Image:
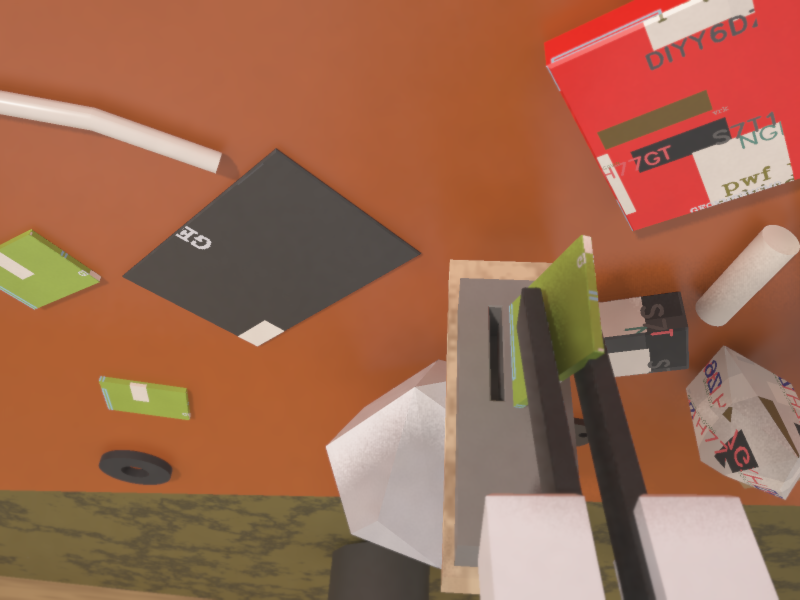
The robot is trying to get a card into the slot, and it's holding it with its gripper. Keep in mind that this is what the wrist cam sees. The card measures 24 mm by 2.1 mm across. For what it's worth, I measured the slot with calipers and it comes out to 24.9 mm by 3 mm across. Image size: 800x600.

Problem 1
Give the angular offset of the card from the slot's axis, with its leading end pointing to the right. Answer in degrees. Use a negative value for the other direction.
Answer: -20
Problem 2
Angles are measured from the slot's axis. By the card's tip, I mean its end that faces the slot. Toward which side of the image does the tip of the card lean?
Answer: Left
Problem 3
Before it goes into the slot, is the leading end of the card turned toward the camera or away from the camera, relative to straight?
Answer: away
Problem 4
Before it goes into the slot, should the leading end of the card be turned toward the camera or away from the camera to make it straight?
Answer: toward
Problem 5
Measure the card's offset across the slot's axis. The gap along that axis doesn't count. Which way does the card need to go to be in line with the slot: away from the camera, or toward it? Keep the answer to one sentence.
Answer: It needs to go away from the camera.
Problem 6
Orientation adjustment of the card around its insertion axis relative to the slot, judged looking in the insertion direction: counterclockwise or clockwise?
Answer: clockwise
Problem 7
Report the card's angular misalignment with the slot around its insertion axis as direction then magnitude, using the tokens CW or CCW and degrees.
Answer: CCW 3
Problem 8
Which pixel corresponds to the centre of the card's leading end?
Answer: [515, 355]
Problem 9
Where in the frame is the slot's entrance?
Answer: [496, 351]
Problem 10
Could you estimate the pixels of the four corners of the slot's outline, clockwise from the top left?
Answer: [489, 306], [501, 306], [504, 400], [490, 399]
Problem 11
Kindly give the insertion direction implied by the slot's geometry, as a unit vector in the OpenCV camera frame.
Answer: [0.02, 0.59, 0.81]
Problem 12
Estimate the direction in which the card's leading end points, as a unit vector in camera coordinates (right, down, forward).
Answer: [-0.30, 0.43, 0.85]
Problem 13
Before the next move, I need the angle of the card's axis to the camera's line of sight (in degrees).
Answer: 35°
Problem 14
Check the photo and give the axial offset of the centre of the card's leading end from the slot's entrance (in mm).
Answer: 3.1 mm
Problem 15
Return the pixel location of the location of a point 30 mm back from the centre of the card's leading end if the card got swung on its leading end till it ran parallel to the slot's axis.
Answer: [533, 271]
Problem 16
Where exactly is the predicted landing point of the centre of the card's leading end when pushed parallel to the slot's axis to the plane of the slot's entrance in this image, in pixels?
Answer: [513, 362]
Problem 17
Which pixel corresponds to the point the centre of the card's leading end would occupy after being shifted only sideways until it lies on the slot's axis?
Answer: [497, 343]
